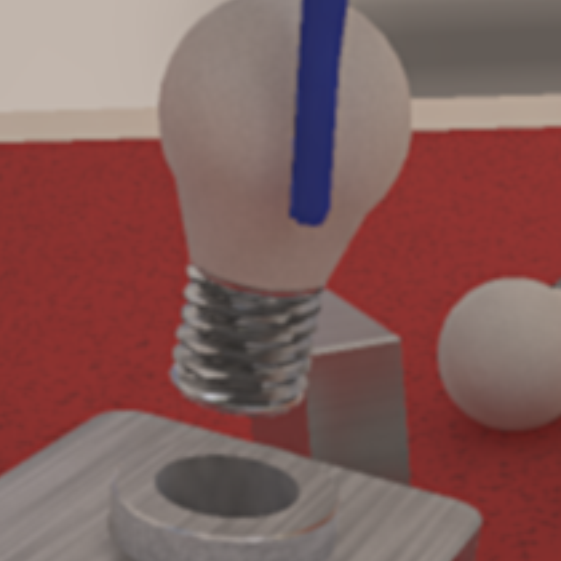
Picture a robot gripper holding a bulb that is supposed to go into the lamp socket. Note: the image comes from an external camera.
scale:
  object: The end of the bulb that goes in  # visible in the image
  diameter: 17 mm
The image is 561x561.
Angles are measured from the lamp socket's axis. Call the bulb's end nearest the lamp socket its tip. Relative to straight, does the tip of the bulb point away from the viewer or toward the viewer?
away
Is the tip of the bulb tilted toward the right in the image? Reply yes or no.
no
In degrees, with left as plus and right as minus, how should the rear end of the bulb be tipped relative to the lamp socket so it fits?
+3.5°
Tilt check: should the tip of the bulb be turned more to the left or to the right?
right
